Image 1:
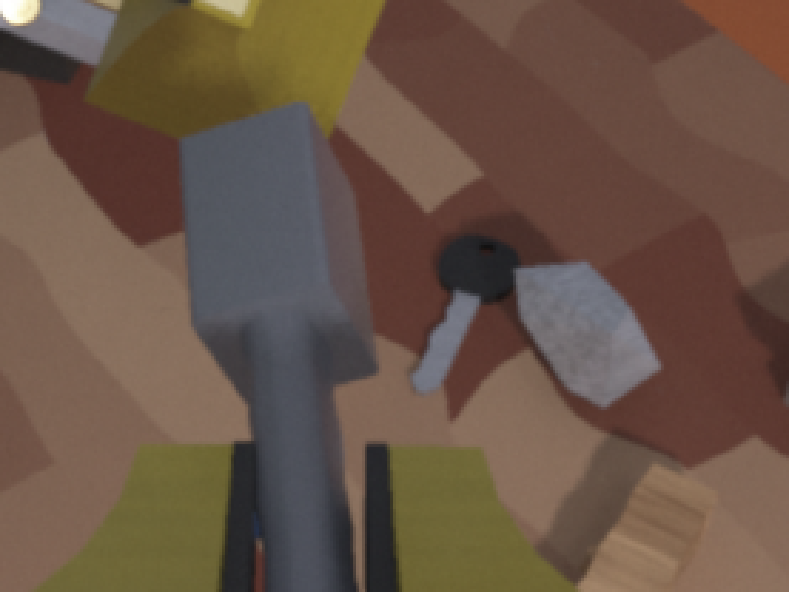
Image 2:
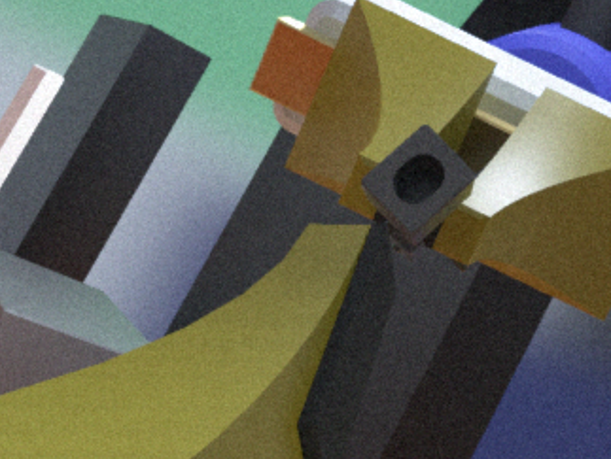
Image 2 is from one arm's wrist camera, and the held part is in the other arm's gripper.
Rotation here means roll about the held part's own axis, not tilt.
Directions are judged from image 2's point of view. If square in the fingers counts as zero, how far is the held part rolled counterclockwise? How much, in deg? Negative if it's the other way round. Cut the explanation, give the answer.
-20
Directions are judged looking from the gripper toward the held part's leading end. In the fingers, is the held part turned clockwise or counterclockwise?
Counterclockwise
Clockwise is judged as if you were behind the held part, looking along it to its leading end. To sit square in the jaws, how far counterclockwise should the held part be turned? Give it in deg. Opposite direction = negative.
-20
